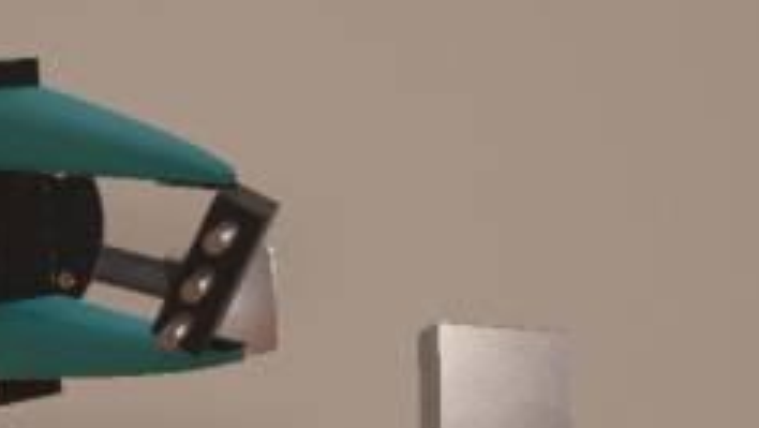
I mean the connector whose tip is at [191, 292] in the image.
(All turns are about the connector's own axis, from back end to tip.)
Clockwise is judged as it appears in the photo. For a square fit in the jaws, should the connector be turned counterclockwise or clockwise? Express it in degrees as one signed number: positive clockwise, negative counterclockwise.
-29
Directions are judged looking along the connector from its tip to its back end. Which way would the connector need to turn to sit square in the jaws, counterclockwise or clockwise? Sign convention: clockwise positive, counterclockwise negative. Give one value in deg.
-29
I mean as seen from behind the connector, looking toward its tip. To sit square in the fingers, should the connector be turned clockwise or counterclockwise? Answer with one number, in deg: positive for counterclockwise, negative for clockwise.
-29
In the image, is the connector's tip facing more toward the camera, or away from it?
toward
